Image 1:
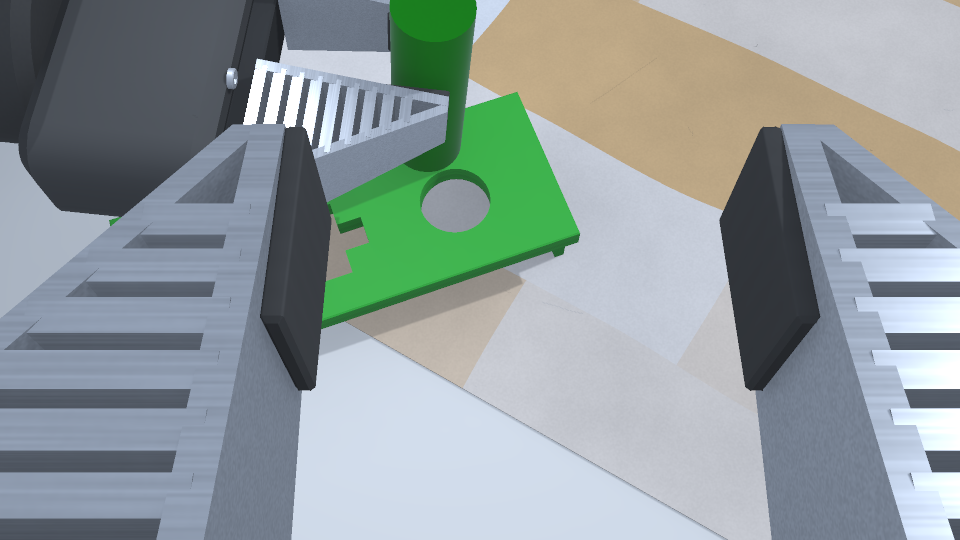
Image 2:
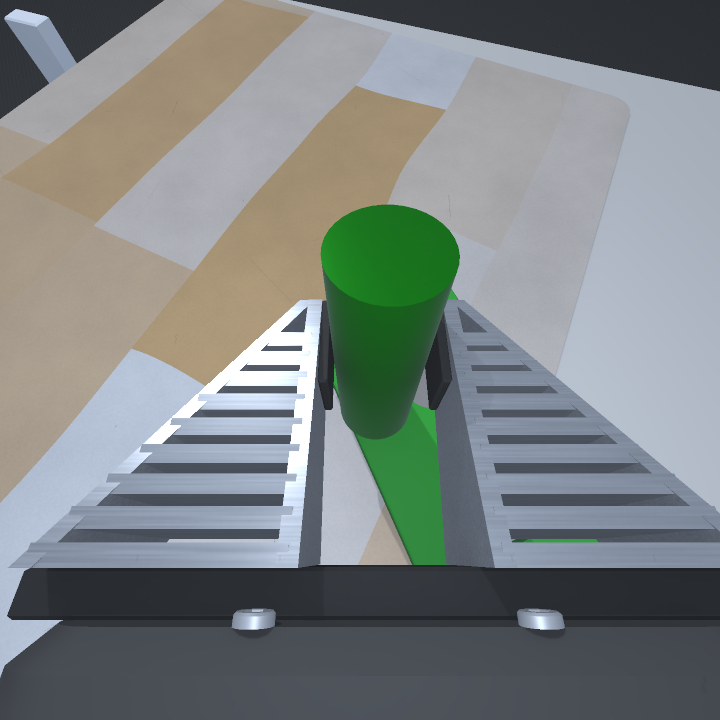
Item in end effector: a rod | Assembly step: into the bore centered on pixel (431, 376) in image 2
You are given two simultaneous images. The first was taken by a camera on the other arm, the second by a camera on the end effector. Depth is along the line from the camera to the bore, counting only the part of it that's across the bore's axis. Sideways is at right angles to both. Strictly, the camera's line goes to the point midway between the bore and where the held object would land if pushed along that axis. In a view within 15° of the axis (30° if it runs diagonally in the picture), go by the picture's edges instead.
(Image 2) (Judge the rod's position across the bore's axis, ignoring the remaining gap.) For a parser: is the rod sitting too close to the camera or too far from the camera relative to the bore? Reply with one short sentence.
It is too close to the camera.

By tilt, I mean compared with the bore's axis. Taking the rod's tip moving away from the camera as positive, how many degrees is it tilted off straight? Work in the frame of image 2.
-5°

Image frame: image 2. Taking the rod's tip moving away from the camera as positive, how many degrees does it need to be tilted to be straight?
5°

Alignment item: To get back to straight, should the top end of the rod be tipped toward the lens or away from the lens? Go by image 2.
The top end should be tipped 5° toward the lens.

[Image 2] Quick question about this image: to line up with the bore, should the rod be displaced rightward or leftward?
It should be displaced rightward.

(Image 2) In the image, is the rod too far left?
Yes

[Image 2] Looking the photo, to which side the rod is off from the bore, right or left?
Left

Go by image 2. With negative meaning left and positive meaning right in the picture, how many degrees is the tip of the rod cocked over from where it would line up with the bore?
3°

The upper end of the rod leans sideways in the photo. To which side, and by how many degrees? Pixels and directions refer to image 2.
Left, 3°

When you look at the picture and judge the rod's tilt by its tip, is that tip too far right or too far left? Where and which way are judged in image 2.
The tip is too far right.
